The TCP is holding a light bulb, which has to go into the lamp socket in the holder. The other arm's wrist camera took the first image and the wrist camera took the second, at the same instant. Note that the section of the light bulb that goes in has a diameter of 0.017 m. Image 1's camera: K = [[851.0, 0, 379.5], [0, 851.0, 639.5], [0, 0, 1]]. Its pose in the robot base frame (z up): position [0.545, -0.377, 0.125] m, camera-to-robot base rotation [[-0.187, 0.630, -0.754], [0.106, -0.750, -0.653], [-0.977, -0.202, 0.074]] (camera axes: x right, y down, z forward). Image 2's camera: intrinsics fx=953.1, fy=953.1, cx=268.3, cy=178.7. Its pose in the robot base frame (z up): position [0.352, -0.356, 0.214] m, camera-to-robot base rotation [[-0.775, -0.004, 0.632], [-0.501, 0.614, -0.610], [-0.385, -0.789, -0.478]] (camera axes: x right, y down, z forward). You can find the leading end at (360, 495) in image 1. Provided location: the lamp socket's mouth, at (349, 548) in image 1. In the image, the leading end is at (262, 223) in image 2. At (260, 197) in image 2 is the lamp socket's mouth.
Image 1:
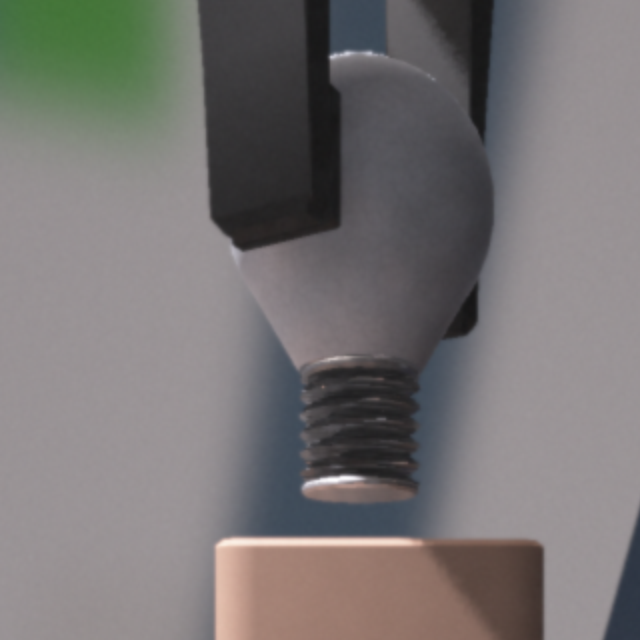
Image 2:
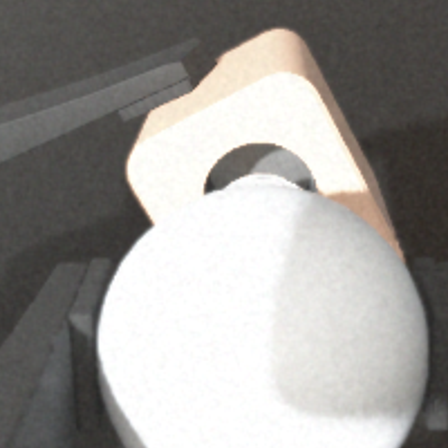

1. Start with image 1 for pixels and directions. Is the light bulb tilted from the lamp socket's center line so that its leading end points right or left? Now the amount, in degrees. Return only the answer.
0 degrees
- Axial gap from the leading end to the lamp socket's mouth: 7.4 mm
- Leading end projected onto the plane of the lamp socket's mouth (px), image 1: (360, 548)

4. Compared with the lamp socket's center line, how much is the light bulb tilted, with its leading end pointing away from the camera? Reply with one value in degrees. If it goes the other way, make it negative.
0

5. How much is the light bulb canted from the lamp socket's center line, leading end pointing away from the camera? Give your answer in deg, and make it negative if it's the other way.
0
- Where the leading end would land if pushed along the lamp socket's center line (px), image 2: (262, 206)
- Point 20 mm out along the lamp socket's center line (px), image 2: (260, 246)
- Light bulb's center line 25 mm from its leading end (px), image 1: (360, 314)

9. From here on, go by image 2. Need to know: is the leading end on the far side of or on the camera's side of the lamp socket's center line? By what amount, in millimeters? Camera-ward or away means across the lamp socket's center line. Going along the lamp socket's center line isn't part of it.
1.6 mm to the far side
